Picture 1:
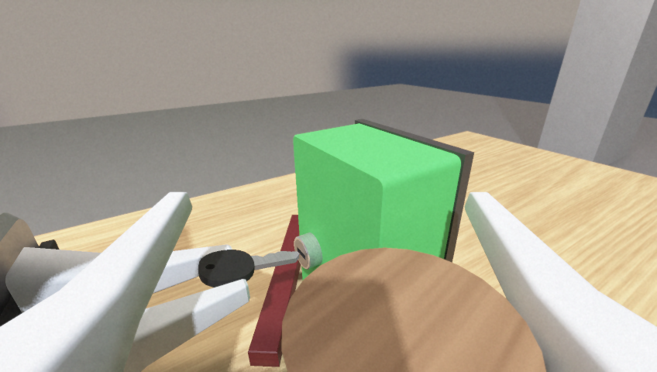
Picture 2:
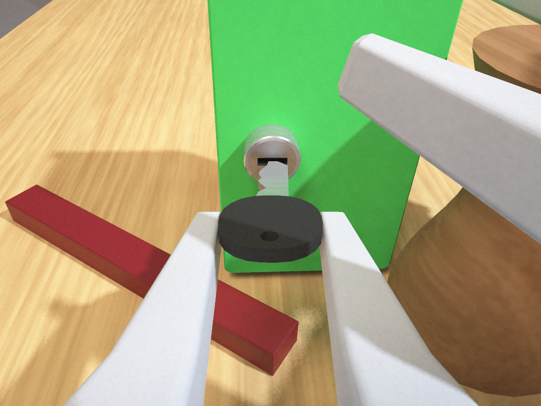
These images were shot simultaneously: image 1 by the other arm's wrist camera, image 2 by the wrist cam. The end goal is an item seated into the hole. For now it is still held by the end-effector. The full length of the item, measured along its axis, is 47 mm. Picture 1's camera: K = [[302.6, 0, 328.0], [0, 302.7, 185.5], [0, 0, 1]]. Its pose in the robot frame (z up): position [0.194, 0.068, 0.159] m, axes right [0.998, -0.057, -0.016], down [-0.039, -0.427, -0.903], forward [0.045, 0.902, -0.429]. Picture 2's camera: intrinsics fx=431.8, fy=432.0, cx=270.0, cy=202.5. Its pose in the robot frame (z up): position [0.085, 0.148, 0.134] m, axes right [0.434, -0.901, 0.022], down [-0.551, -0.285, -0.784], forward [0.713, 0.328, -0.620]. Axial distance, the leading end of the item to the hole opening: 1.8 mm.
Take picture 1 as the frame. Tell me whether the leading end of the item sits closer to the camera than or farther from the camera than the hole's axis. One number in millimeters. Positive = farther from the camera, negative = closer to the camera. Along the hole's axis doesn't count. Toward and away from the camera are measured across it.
0.0
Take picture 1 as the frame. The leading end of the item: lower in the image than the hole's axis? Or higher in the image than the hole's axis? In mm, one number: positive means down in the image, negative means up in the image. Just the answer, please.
0.1
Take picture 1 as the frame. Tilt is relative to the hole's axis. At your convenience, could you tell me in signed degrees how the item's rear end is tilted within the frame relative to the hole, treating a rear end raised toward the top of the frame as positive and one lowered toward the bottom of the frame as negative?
+11°
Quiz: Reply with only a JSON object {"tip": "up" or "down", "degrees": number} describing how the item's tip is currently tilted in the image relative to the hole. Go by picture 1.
{"tip": "down", "degrees": 11}
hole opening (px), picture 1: (301, 253)
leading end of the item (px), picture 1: (298, 254)
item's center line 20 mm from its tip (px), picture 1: (259, 261)
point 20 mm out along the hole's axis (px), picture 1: (264, 267)
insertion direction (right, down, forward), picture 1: [0.85, -0.24, 0.48]
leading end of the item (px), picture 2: (273, 165)
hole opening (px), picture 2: (272, 161)
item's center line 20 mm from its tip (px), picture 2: (271, 195)
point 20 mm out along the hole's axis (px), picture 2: (276, 202)
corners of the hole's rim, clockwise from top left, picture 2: (257, 157), (287, 157), (287, 165), (257, 165)
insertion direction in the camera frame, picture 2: [-0.06, -0.62, 0.78]
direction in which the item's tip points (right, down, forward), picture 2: [0.02, -0.48, 0.88]
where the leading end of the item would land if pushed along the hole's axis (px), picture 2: (272, 161)
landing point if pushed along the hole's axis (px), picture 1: (301, 253)
